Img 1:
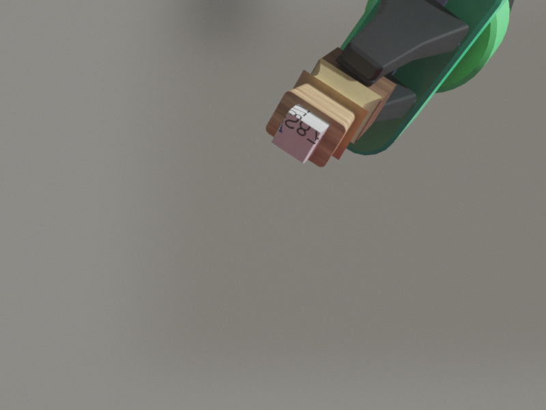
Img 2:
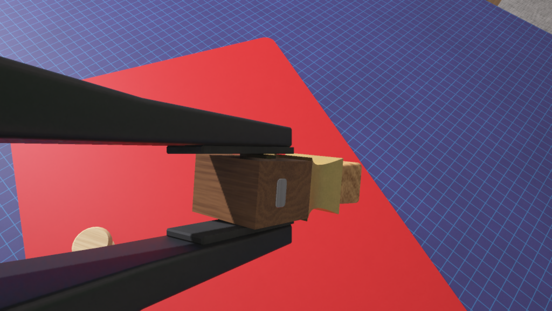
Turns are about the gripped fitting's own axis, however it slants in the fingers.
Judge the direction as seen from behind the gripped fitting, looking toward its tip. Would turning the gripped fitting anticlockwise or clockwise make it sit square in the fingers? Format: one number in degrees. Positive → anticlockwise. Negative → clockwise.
+4.6

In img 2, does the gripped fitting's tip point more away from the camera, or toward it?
Away
